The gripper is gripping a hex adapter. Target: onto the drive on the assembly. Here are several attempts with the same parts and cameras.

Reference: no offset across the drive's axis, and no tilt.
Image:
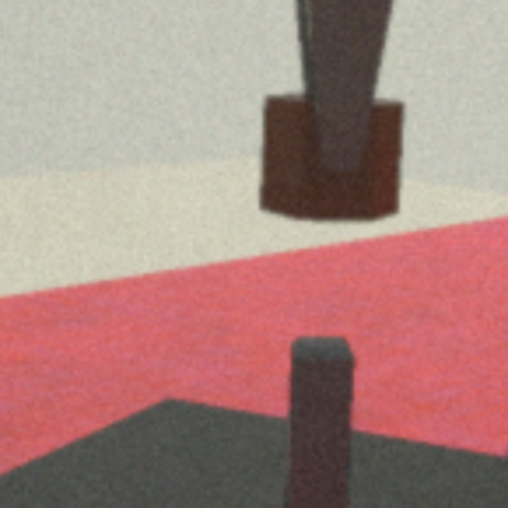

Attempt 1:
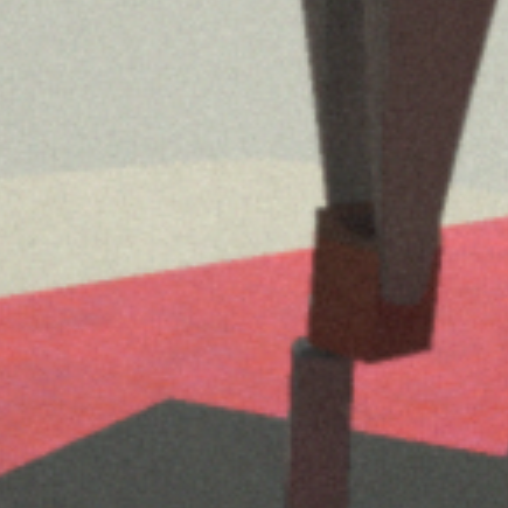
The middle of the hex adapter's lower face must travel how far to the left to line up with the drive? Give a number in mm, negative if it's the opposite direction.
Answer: 9.4
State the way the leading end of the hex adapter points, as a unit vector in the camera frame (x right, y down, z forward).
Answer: [-0.11, 0.95, 0.30]
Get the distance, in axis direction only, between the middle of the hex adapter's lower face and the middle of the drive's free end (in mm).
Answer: 4.1

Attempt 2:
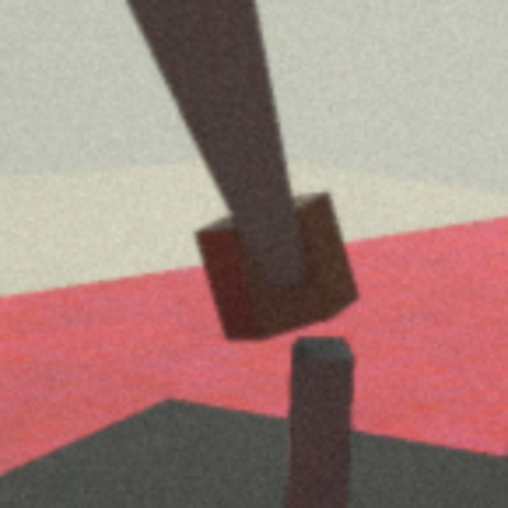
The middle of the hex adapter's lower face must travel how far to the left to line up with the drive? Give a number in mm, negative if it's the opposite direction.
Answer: -6.5
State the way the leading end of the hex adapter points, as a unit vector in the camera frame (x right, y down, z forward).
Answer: [0.27, 0.96, 0.08]
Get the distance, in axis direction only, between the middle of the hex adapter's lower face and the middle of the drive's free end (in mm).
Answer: 4.7

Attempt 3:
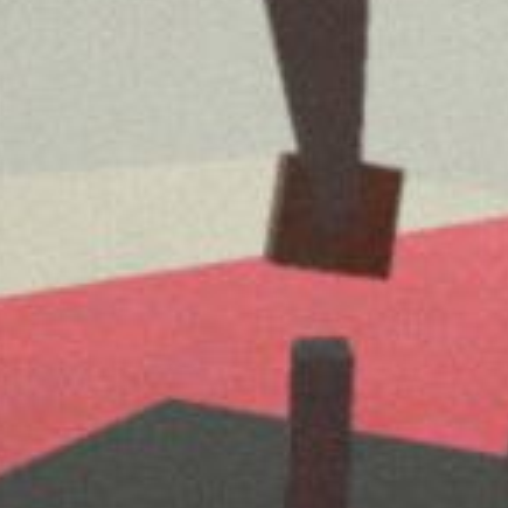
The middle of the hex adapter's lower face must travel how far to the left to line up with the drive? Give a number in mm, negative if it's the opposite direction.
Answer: -0.4
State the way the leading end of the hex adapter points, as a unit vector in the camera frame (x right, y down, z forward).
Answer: [-0.14, 0.99, -0.10]
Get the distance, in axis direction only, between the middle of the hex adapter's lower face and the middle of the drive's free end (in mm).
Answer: 13.9

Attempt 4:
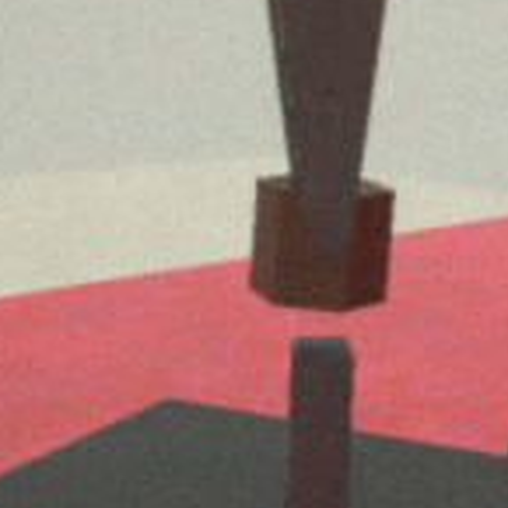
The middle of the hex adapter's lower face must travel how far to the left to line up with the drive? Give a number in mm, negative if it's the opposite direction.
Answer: -1.8
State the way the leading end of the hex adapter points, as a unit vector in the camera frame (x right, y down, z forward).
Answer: [-0.09, 0.99, 0.10]
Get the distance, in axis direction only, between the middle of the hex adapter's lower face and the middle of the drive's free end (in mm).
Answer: 9.8

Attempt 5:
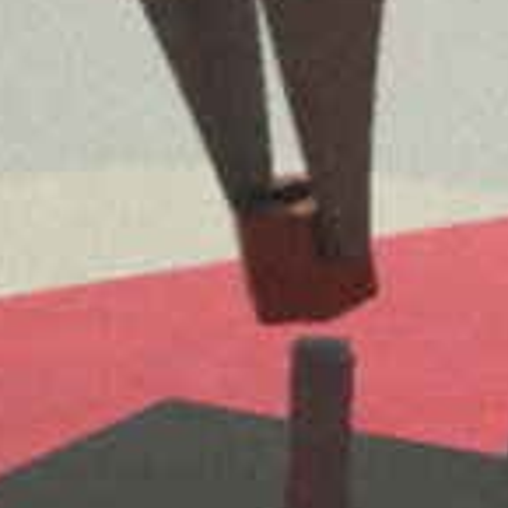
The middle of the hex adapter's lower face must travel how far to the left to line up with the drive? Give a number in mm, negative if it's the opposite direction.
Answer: -2.5
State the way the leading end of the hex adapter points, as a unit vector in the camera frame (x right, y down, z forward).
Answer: [0.13, 0.95, 0.27]
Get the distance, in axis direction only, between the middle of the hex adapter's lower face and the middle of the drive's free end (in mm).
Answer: 9.0

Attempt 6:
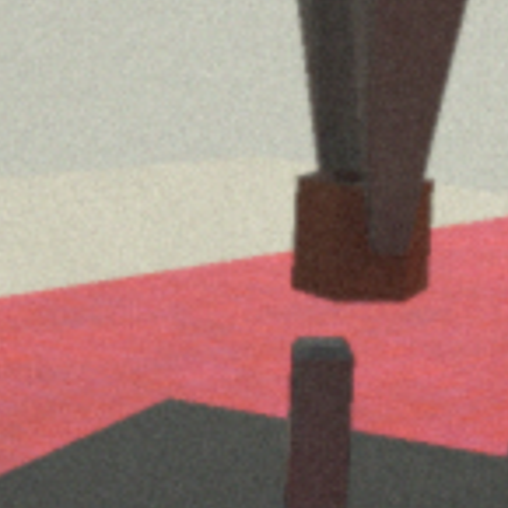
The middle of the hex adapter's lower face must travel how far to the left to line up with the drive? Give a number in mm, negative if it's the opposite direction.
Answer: 7.3
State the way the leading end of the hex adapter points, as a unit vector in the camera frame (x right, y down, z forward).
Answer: [-0.06, 0.99, 0.08]
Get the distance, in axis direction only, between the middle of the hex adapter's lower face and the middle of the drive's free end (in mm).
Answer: 11.4

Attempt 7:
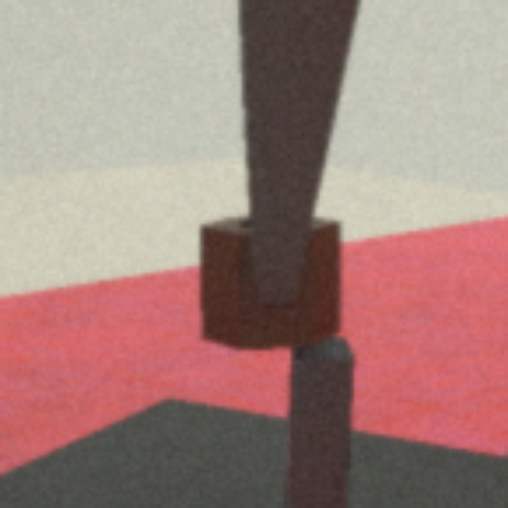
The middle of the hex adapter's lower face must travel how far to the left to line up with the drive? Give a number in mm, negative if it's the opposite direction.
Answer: -10.8
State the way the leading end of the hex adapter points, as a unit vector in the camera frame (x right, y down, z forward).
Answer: [0.00, 1.00, 0.06]
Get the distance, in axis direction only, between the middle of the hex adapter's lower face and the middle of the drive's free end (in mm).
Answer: 1.0
